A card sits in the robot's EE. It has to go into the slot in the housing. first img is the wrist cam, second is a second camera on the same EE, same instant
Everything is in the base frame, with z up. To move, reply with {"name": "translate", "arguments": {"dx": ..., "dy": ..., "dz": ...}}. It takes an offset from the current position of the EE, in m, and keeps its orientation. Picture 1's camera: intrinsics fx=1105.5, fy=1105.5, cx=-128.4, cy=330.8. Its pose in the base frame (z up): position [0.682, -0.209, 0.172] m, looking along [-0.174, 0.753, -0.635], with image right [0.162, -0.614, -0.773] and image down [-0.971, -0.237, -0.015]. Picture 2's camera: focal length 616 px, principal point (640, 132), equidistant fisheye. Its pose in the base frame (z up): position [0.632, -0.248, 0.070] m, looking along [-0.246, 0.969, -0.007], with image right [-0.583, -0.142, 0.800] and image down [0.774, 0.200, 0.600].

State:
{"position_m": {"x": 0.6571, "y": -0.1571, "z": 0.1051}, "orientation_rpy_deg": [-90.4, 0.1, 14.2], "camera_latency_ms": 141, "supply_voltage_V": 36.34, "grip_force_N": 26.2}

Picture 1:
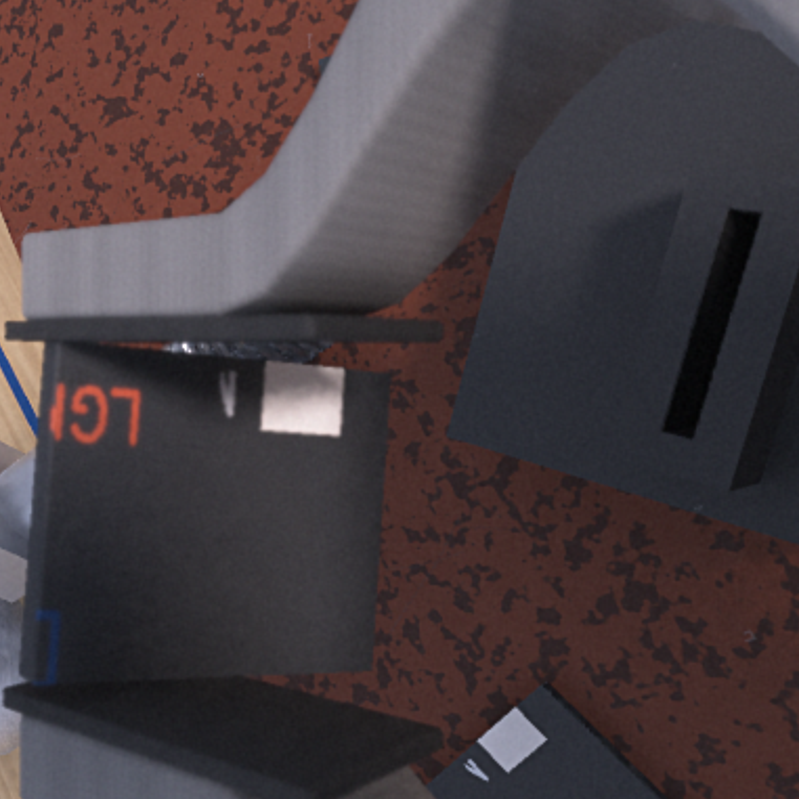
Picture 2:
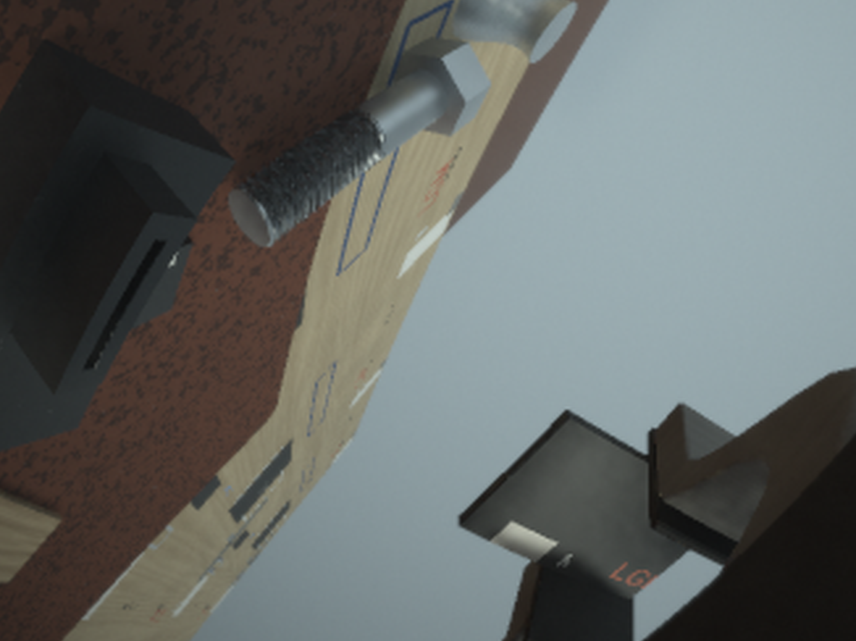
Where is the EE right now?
{"x": 0.6571, "y": -0.1571, "z": 0.1051}
